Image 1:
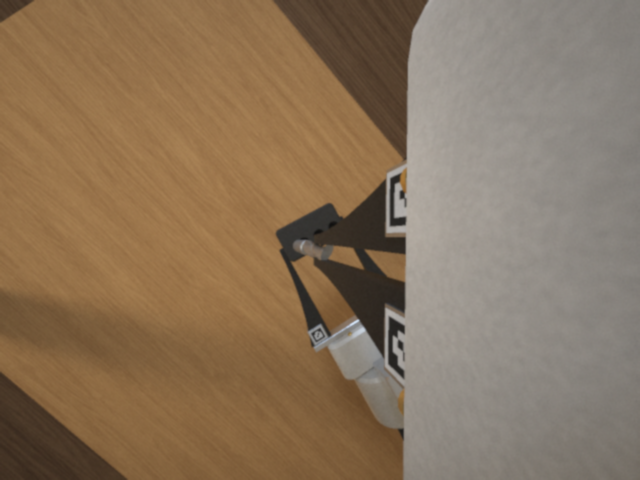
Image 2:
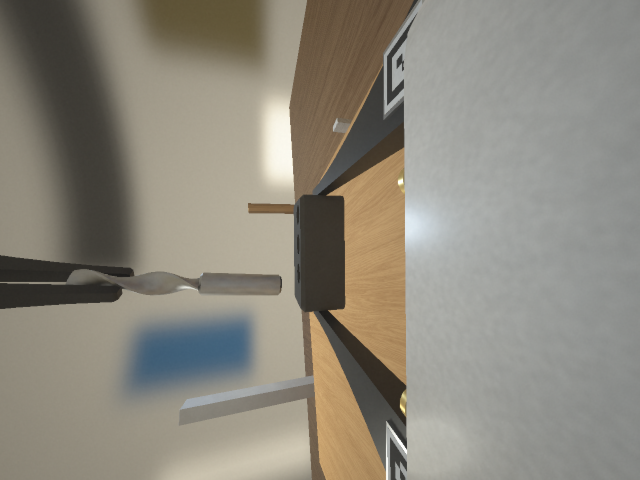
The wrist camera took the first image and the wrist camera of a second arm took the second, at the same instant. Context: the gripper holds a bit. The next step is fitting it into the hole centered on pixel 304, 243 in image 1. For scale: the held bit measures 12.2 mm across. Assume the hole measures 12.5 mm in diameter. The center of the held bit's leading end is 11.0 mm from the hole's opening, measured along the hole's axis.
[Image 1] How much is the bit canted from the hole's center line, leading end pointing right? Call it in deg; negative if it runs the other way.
-8
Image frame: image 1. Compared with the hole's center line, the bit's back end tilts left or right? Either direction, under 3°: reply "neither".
right
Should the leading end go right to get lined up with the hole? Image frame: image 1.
yes
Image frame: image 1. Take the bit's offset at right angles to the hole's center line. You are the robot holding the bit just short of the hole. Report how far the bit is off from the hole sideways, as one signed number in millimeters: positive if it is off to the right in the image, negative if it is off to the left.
-6 mm
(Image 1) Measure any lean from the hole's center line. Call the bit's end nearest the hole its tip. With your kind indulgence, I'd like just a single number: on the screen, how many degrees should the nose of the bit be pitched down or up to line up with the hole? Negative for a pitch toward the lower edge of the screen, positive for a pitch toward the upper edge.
-3°
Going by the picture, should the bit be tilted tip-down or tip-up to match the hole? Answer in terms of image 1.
tip-down
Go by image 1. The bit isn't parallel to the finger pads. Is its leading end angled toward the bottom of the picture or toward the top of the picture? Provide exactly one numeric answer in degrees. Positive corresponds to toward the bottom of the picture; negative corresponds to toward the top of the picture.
0
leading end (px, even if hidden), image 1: [298, 245]
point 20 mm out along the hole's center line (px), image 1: [305, 242]
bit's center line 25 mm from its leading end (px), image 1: [303, 246]
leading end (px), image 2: [280, 284]
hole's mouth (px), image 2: [298, 273]
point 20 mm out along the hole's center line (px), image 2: [265, 274]
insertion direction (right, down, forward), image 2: [0.97, -0.01, 0.22]
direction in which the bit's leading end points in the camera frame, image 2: [0.94, 0.08, 0.34]
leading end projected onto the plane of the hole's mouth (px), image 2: [298, 283]
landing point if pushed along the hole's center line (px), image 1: [298, 246]
